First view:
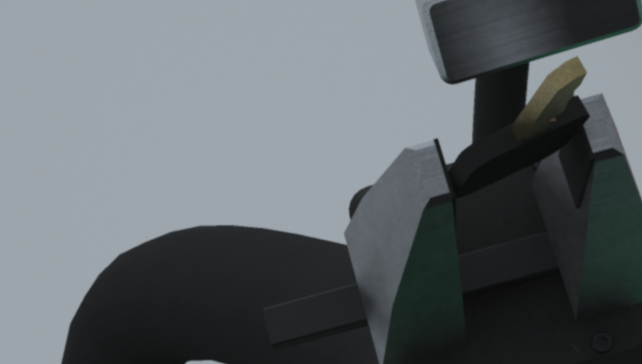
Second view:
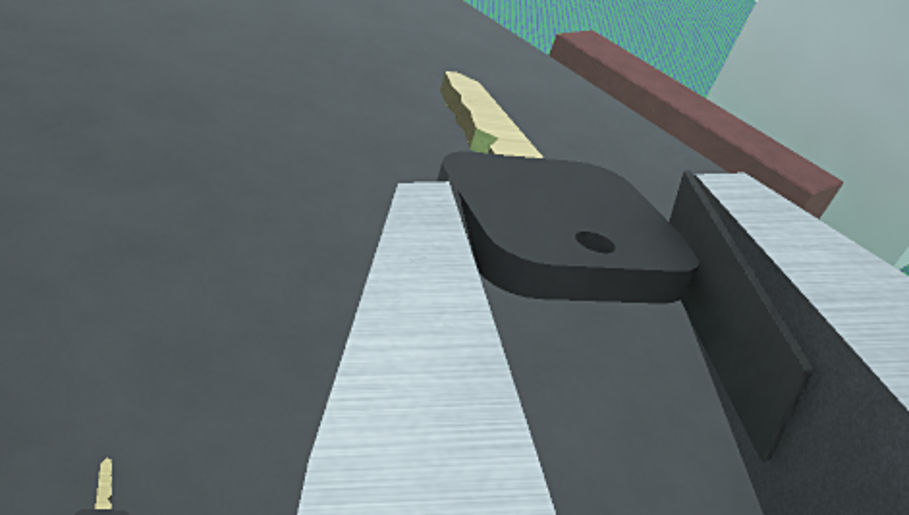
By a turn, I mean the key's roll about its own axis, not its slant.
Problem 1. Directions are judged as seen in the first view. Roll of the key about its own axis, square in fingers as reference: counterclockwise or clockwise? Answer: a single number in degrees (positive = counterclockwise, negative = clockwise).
+12
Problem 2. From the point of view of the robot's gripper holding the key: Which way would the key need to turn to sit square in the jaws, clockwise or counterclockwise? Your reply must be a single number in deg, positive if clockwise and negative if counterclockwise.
-12
